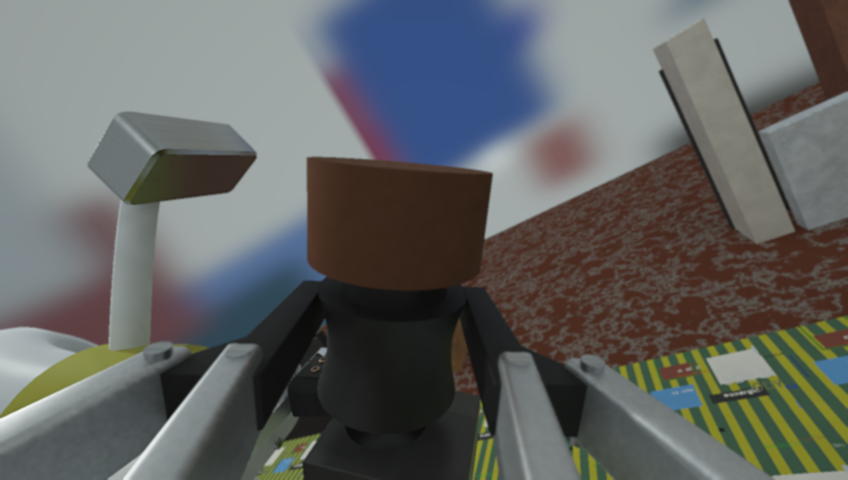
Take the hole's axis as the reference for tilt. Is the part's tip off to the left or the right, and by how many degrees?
The left, 4°

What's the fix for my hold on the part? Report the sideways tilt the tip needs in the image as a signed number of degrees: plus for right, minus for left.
4°

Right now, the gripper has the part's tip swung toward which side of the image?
Left
